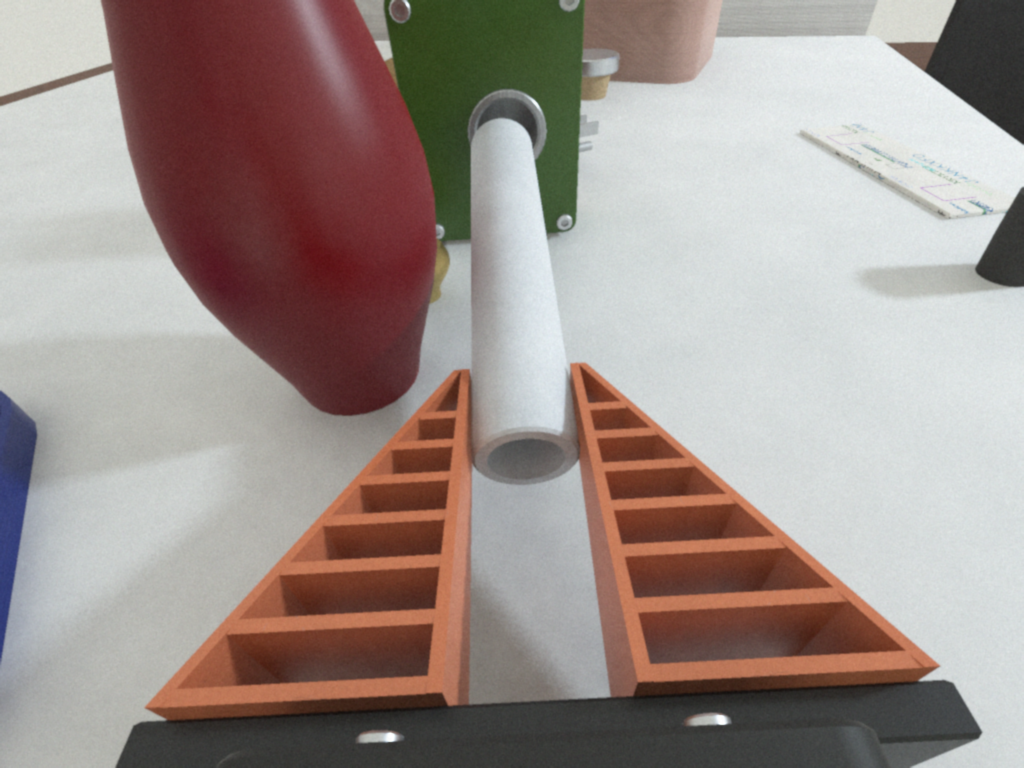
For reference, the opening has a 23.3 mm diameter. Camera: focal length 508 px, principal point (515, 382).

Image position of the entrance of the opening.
(507, 134)
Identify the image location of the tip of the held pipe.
(501, 149)
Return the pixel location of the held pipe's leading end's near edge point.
(496, 118)
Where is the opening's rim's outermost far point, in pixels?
(511, 164)
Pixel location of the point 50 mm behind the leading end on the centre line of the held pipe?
(507, 228)
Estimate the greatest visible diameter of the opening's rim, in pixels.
65 px
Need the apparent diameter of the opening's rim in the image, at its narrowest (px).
61 px
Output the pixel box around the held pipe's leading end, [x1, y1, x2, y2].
[471, 118, 531, 178]
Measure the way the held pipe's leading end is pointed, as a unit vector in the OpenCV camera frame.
[-0.06, -0.77, 0.63]
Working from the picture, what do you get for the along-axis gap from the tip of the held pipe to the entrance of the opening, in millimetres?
10.3 mm
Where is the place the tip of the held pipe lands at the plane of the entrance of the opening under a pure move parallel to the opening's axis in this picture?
(500, 140)
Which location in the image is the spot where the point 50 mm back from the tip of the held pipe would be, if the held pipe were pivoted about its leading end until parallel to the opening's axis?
(508, 209)
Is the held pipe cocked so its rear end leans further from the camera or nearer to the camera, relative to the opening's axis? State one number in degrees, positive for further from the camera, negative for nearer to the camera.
7.2
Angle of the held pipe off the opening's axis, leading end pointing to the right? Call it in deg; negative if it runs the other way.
1.4
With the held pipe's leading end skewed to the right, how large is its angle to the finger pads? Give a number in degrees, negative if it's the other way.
-0.9
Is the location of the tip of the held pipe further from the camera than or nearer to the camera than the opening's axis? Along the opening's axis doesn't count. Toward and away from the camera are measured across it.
Further
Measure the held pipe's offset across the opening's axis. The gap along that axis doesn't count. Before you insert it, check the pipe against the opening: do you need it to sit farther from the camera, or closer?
Closer
